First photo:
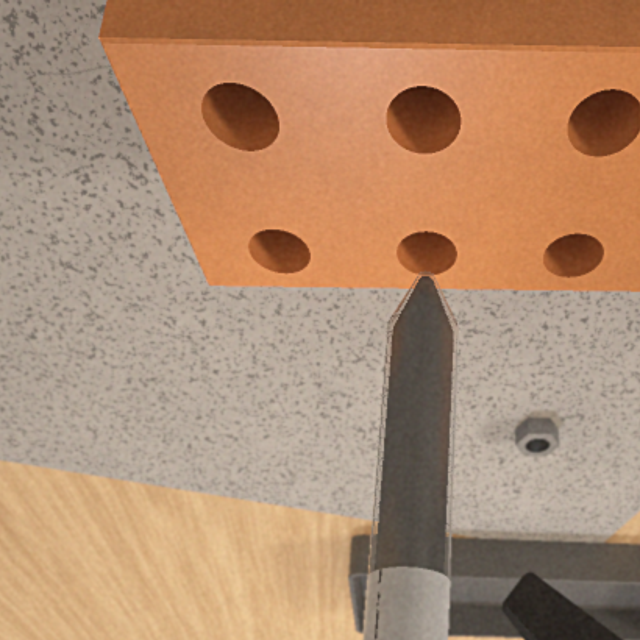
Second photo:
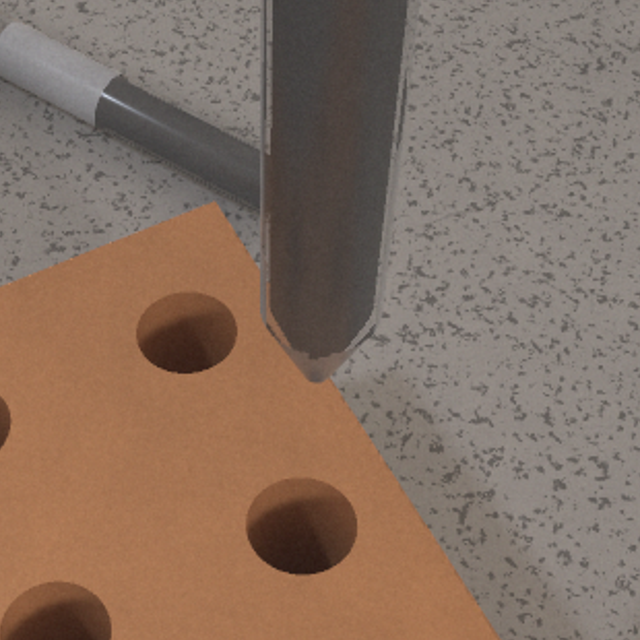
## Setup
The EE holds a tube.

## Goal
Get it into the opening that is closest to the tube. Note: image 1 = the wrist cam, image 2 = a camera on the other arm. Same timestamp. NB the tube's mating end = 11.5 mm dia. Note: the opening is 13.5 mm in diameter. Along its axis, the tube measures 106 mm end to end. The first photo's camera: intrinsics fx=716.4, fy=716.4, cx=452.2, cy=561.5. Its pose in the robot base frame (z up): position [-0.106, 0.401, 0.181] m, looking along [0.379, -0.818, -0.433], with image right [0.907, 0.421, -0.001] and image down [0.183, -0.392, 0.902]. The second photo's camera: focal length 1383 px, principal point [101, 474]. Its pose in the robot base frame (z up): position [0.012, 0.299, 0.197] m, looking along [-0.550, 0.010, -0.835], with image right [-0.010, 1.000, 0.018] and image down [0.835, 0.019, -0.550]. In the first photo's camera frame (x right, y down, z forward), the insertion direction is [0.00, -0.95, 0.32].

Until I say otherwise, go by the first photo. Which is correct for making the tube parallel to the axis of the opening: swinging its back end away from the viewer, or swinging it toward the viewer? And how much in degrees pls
0°
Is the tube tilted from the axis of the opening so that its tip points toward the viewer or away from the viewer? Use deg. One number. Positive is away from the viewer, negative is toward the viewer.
0
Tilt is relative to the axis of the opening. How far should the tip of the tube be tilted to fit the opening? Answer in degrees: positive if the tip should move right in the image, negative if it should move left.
-2°
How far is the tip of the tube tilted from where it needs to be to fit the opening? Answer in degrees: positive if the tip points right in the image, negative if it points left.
+2°
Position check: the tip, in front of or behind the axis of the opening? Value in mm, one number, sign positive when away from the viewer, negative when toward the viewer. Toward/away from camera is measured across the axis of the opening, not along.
0
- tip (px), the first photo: [426, 277]
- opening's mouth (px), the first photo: [423, 121]
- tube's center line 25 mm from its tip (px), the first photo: [418, 409]
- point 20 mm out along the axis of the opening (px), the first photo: [421, 209]
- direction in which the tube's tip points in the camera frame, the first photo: [0.03, -0.94, 0.33]
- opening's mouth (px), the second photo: [301, 525]
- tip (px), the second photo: [317, 371]
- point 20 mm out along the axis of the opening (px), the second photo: [307, 438]
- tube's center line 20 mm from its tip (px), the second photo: [325, 236]
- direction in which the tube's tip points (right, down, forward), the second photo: [0.09, 0.54, 0.84]
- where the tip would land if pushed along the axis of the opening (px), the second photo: [304, 532]
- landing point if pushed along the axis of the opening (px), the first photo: [429, 122]
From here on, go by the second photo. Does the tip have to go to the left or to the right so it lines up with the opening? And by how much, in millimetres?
0 mm
